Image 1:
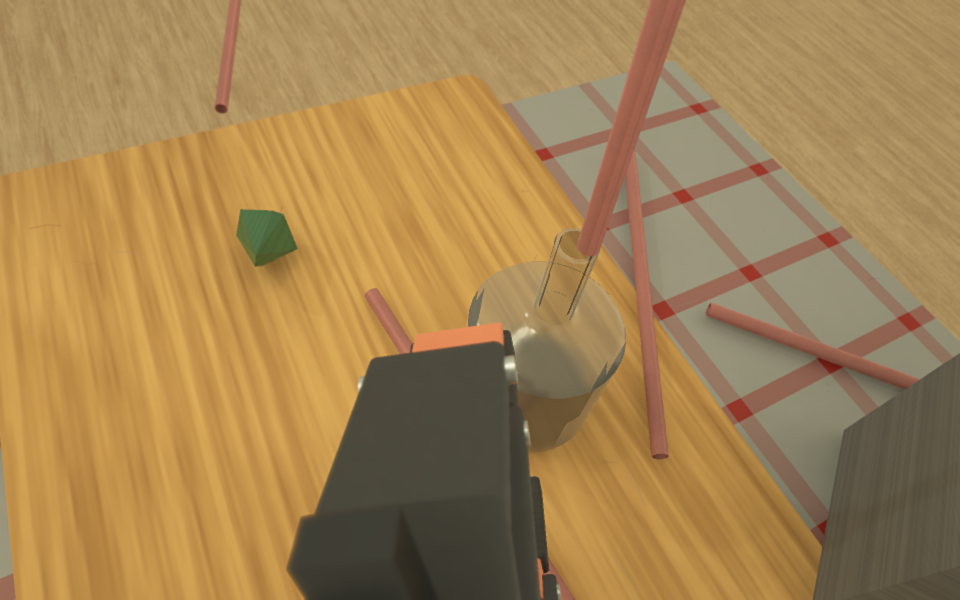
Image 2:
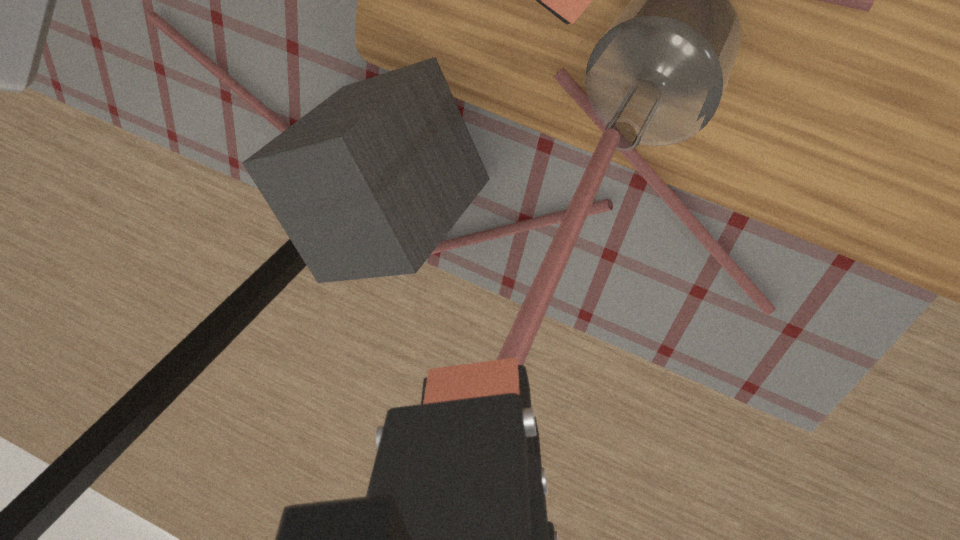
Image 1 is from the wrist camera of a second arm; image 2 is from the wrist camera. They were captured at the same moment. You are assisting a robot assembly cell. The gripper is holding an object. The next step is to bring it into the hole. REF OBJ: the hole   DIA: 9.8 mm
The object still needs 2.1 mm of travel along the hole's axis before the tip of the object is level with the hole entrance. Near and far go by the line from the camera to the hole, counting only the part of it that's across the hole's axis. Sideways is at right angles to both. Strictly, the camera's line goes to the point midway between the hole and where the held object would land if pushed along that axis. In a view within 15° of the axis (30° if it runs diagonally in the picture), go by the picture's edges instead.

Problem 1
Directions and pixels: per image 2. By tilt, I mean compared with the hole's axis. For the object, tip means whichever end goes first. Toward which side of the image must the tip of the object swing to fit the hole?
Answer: Right

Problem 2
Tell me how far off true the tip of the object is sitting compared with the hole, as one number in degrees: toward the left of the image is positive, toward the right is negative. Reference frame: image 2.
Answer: 4°

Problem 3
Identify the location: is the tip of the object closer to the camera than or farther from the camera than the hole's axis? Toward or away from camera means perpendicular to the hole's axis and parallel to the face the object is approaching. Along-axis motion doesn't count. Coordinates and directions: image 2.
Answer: farther

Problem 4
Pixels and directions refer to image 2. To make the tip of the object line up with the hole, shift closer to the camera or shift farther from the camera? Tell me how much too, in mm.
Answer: 1.3 mm closer

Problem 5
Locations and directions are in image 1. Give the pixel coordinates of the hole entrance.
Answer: (577, 244)

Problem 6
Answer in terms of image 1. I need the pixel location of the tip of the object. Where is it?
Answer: (588, 247)

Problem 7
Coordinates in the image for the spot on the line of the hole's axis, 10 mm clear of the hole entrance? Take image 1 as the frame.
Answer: (586, 220)

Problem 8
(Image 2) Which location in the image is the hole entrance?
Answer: (622, 135)

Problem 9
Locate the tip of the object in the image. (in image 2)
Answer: (611, 136)

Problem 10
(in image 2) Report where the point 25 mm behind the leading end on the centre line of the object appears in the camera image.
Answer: (593, 176)

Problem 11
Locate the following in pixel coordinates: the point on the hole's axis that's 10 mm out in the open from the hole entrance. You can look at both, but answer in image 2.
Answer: (614, 149)

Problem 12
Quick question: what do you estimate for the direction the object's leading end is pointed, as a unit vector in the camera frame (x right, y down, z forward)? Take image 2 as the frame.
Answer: [0.35, -0.62, 0.70]

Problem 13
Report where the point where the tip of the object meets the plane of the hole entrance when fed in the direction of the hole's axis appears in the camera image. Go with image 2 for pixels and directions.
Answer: (612, 133)

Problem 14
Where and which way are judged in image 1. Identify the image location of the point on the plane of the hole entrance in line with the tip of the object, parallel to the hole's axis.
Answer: (586, 252)

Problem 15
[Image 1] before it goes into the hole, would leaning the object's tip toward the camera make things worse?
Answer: yes

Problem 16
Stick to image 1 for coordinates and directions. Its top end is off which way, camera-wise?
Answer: Away from the camera.
